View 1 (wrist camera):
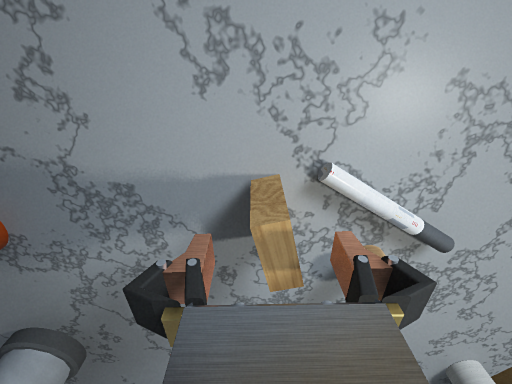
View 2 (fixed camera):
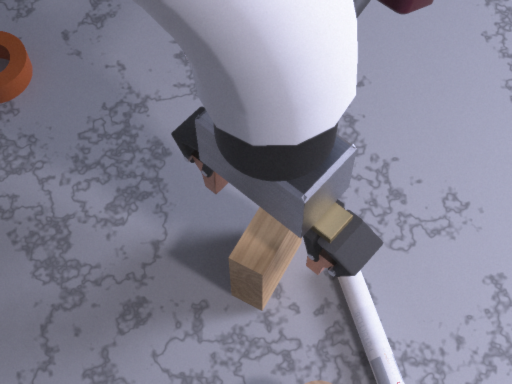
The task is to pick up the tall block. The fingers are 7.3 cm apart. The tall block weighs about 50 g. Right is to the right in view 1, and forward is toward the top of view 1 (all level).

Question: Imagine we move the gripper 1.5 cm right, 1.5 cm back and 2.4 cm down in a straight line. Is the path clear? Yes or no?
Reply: Yes
